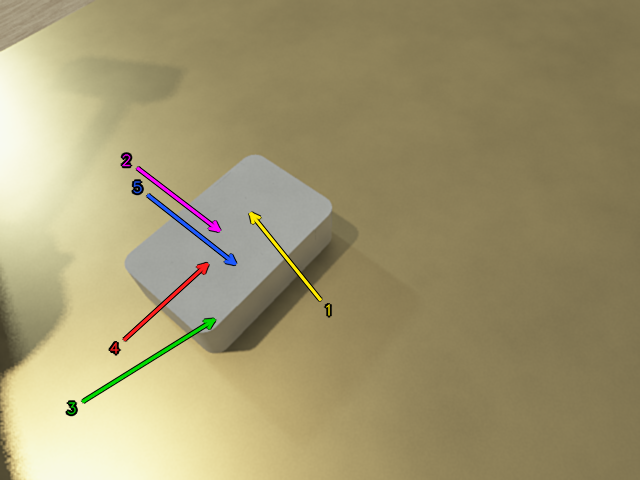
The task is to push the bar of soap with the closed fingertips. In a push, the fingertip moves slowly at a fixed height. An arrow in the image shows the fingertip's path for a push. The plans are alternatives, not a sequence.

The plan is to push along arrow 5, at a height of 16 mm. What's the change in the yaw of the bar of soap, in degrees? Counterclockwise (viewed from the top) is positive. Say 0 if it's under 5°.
42

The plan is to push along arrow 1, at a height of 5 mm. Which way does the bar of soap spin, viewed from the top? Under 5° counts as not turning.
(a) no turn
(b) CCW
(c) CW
b

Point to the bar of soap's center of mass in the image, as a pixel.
(236, 247)
